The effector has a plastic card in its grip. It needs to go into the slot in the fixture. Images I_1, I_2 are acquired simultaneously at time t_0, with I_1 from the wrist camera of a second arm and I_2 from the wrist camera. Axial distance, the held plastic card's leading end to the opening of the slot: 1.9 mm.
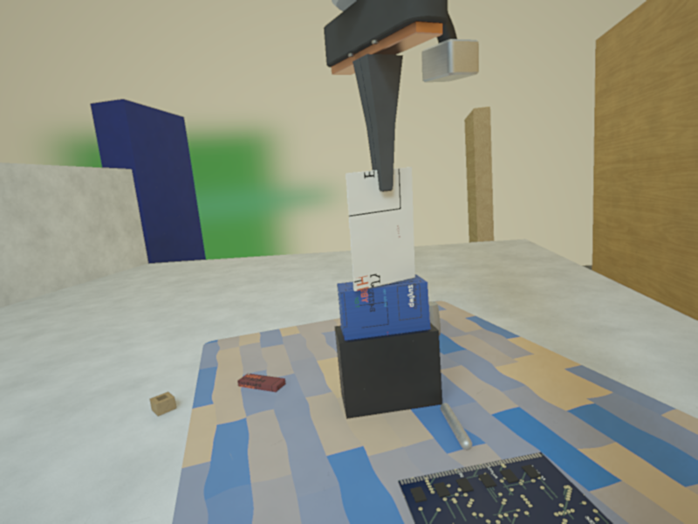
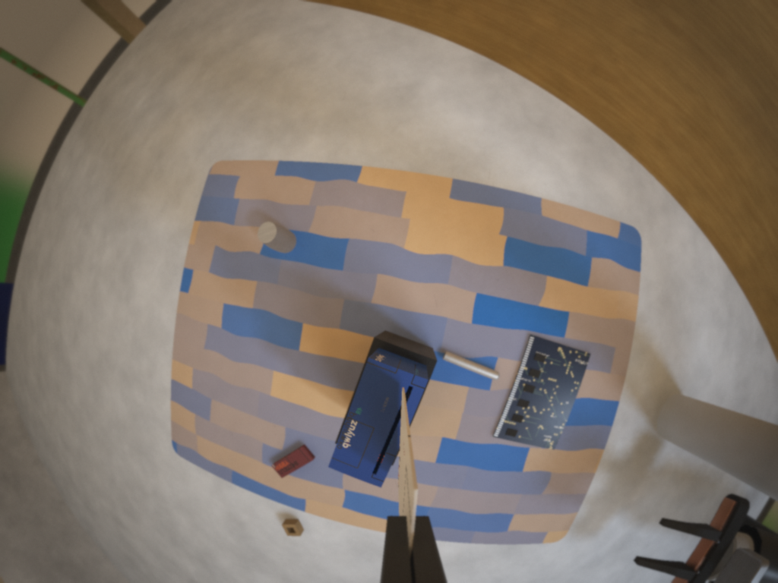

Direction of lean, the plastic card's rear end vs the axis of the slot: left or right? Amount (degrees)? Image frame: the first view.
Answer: 1° right
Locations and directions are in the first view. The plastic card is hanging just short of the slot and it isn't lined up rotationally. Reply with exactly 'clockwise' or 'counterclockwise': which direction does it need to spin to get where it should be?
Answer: clockwise
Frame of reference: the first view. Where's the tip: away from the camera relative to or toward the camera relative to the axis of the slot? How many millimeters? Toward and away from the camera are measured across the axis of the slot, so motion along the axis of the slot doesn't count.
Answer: 4.8 mm toward
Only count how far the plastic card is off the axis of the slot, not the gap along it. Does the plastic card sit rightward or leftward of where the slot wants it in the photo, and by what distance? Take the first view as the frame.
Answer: Rightward, 1.8 mm
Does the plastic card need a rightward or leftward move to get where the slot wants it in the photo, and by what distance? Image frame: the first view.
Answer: Leftward, 1.8 mm
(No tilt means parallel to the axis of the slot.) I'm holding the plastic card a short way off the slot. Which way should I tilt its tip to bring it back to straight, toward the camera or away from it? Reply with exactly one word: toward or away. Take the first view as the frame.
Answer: toward
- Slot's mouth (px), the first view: (383, 285)
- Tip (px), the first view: (385, 283)
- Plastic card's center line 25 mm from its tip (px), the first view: (384, 252)
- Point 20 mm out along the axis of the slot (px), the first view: (381, 259)
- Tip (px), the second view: (401, 436)
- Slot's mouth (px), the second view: (391, 433)
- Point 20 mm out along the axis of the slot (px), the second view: (387, 449)
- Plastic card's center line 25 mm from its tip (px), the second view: (402, 460)
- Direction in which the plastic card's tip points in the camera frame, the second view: [0.01, 0.03, 1.00]
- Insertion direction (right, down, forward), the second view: [0.10, 0.06, 0.99]
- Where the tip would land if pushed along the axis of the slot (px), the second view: (401, 435)
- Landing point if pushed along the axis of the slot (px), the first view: (385, 286)
